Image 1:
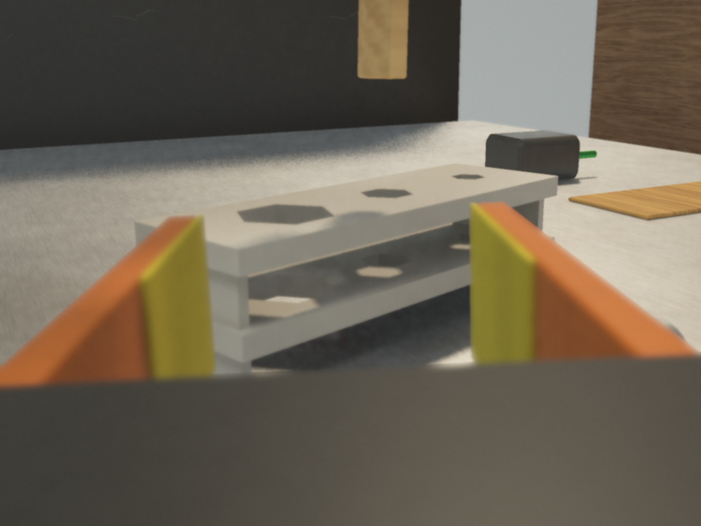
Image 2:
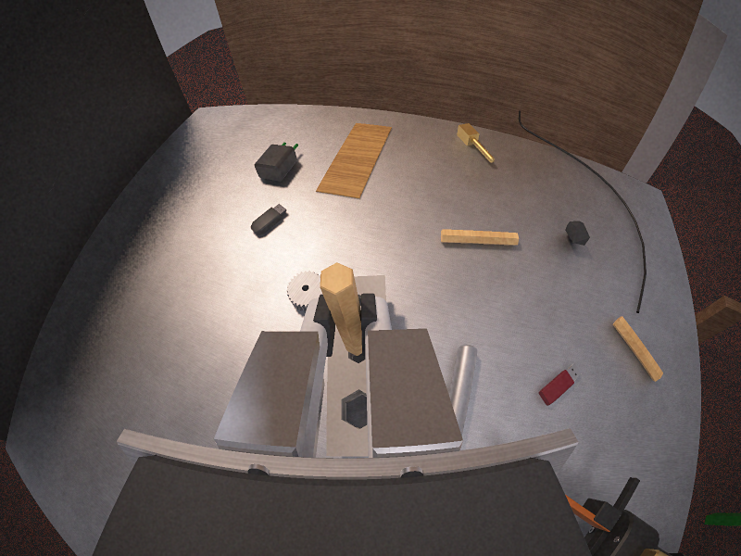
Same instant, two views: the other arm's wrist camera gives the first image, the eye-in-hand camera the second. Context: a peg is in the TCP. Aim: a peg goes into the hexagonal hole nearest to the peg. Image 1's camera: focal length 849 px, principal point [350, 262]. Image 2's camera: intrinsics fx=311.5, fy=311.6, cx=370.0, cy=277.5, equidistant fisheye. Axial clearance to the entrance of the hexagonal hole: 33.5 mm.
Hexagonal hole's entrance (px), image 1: [386, 193]
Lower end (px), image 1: [381, 77]
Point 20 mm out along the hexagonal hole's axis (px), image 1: [386, 124]
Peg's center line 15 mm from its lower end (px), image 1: [383, 21]
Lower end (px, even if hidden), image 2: [357, 345]
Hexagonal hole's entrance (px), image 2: [358, 352]
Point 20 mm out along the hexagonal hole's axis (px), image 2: [355, 344]
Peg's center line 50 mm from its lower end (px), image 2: [346, 309]
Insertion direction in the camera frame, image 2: [0.06, 0.48, 0.87]
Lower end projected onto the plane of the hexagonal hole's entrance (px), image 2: [361, 358]
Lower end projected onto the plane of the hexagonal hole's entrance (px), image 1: [381, 196]
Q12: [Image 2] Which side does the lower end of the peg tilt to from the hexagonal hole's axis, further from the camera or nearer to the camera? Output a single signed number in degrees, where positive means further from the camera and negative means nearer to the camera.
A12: -1
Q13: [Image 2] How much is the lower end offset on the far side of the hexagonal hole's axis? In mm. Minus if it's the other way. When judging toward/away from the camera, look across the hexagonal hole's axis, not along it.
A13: -5
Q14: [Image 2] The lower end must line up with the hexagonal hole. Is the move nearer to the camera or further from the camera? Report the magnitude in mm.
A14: Further, 5 mm
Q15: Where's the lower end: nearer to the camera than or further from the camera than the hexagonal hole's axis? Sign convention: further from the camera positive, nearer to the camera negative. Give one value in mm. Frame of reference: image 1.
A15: -5
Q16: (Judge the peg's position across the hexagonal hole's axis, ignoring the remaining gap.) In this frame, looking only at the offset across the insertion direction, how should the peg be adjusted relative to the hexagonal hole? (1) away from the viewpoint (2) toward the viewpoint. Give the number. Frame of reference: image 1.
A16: 1
